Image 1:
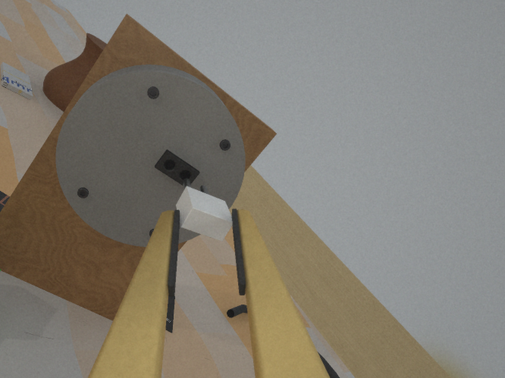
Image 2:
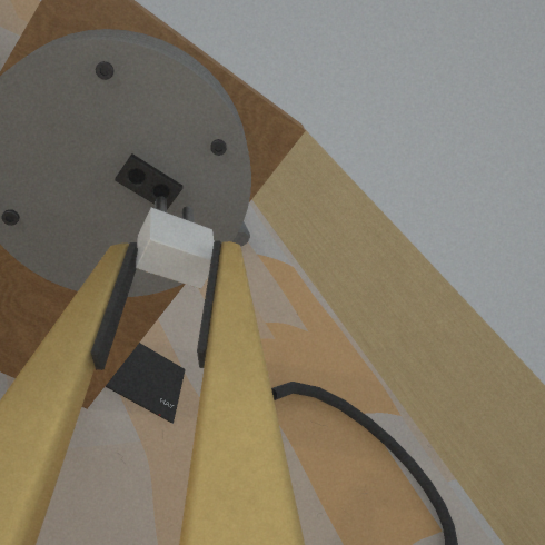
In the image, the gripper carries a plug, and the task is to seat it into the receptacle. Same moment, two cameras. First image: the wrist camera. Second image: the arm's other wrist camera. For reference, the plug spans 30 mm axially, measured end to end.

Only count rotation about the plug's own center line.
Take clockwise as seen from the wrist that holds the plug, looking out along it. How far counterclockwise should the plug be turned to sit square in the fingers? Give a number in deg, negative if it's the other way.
29
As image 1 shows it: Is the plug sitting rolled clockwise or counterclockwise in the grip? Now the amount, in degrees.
Clockwise, 29°
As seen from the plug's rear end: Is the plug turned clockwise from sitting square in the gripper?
Yes
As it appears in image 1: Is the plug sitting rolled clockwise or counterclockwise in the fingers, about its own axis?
Clockwise
